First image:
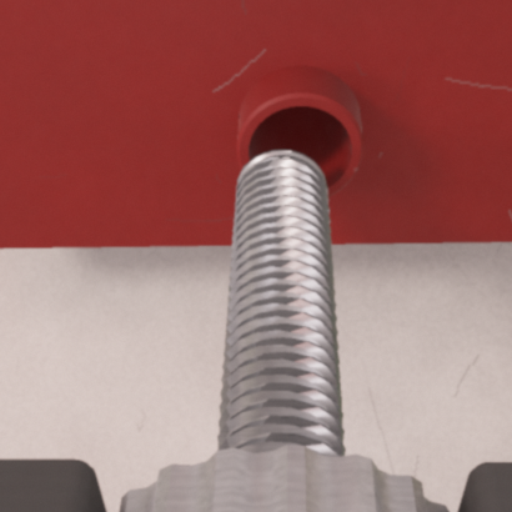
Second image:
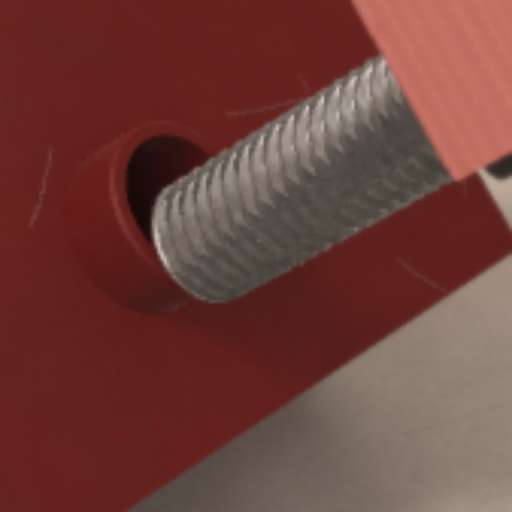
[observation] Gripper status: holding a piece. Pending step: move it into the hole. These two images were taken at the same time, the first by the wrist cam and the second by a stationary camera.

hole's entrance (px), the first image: (300, 152)
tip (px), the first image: (281, 187)
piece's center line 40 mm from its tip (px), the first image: (281, 434)
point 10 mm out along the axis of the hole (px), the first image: (301, 199)
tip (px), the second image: (200, 243)
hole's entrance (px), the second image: (183, 201)
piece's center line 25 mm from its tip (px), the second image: (387, 134)
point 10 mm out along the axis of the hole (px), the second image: (253, 159)
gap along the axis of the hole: 2 mm
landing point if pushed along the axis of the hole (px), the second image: (189, 249)
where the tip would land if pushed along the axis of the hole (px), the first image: (281, 179)
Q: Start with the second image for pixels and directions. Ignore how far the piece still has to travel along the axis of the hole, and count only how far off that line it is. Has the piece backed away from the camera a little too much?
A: No
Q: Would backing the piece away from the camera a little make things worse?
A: No
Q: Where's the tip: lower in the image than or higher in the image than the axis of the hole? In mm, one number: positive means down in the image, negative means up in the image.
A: 4
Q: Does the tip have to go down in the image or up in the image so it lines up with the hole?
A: up
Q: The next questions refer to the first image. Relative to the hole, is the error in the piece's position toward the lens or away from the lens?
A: Away from the lens
